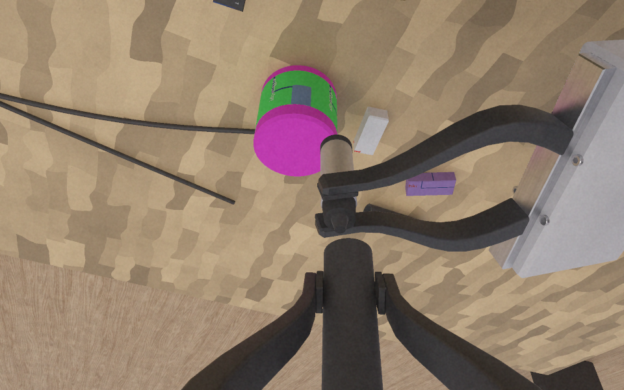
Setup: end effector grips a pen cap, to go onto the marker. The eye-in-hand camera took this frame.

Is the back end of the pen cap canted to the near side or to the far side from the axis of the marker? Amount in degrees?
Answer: far side, 4°
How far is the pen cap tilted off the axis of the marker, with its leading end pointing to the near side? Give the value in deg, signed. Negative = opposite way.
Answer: 4
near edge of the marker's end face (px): (339, 225)
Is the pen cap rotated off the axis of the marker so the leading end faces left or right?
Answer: right
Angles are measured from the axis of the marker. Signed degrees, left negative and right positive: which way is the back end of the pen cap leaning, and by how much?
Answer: -2°
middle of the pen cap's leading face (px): (347, 252)
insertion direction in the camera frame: [0.01, -0.65, 0.76]
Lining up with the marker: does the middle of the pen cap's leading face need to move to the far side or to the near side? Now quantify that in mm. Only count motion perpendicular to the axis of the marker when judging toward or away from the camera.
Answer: near side, 3.6 mm
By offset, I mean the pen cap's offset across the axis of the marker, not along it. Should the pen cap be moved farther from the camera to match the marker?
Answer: No
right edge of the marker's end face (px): (345, 229)
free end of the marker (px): (340, 229)
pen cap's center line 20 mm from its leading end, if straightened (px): (350, 297)
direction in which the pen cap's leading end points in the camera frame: [0.03, -0.71, 0.71]
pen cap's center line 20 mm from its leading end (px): (349, 300)
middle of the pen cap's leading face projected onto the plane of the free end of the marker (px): (346, 236)
